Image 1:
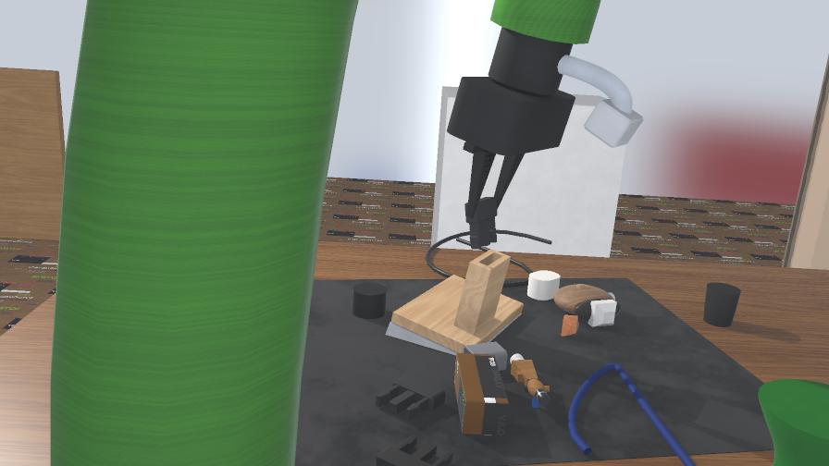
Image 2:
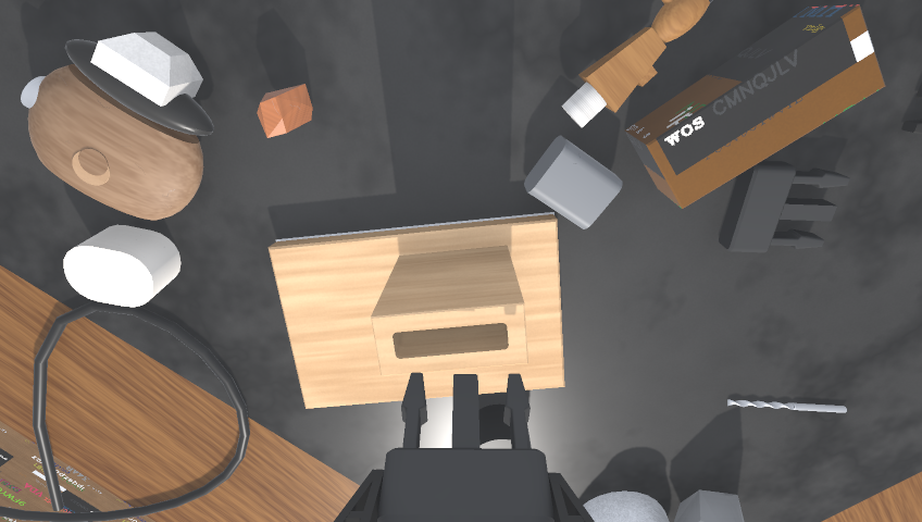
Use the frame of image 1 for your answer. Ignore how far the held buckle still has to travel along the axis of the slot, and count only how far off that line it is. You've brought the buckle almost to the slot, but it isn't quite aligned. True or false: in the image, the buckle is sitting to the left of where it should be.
True
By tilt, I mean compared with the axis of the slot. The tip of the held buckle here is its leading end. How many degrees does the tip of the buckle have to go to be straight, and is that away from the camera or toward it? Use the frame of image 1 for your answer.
8.5°, away from the camera
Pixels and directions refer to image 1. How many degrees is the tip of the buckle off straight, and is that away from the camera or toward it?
8.5°, toward the camera
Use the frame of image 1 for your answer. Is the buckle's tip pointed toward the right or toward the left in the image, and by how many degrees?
Toward the right, 18.6°
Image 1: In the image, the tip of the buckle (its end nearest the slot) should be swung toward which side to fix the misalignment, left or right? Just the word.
left
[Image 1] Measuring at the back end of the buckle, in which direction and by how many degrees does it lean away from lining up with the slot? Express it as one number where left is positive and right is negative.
+18.6°
